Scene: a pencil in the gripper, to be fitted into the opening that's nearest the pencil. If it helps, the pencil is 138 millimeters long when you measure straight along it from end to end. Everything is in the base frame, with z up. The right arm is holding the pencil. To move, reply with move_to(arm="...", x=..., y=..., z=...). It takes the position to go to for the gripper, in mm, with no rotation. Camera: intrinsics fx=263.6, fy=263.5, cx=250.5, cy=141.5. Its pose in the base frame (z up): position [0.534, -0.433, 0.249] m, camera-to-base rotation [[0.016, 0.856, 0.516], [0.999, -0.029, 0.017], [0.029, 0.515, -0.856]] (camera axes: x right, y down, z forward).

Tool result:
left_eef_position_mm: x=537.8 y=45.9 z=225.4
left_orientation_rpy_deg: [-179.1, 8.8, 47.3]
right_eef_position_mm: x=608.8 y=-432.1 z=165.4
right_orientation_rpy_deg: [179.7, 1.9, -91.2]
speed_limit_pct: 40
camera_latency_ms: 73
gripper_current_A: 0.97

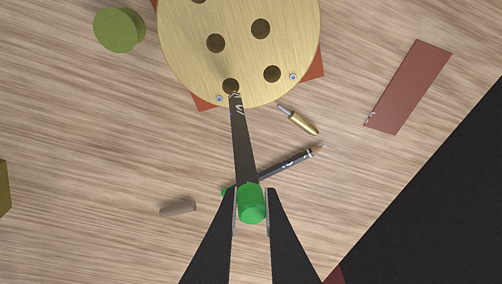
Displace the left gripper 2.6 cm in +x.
move_to(arm="left", x=563.8, y=45.9, z=225.4)
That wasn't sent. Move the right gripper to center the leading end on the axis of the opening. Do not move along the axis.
move_to(arm="right", x=605.8, y=-434.7, z=165.4)
